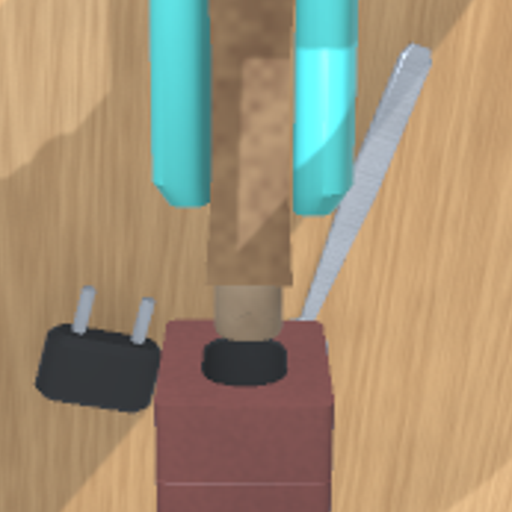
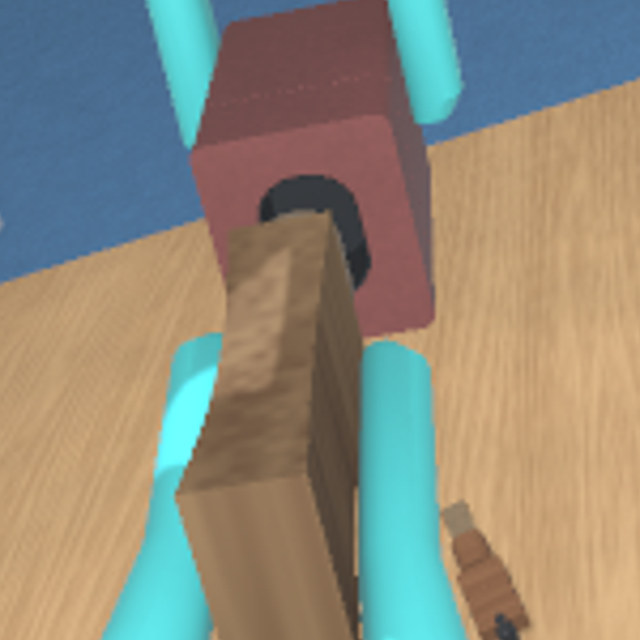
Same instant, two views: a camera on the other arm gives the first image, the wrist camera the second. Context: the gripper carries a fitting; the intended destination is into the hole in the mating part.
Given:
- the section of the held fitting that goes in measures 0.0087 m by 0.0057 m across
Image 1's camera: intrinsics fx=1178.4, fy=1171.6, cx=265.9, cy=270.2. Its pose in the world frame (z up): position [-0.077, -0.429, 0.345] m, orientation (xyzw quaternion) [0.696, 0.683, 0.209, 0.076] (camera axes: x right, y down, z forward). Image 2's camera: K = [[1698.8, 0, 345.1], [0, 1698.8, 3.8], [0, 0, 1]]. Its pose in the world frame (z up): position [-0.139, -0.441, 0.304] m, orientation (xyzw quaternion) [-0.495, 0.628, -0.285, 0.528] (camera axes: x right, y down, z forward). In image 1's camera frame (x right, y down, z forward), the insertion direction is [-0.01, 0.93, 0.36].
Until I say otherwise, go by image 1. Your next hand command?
It's lined up and straight, so slide it straight in.
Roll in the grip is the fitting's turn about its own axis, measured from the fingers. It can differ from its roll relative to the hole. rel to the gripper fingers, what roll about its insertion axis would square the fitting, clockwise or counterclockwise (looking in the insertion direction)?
clockwise
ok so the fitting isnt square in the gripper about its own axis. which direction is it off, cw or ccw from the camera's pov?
ccw
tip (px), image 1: (248, 321)
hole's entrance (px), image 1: (244, 359)
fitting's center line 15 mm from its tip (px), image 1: (249, 150)
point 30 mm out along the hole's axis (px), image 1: (246, 8)
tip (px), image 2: (307, 264)
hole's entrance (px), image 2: (314, 239)
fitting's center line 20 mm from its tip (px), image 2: (288, 436)
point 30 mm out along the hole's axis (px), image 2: (287, 505)
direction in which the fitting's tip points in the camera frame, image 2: [0.03, -0.36, 0.93]
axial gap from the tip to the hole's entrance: 3.7 mm
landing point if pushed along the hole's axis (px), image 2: (309, 238)
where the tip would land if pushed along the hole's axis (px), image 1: (248, 360)
